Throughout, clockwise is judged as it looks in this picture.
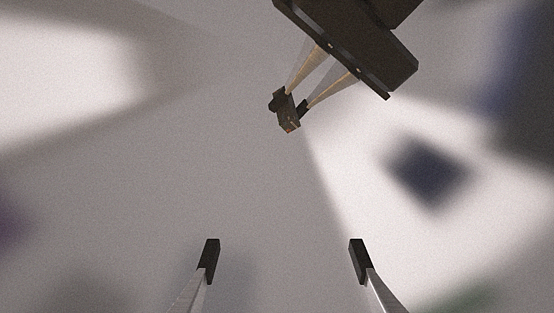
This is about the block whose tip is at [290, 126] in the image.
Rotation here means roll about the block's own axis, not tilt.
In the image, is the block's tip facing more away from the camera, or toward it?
toward
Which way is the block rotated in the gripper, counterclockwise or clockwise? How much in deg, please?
clockwise, 17°
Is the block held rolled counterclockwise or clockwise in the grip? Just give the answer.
clockwise
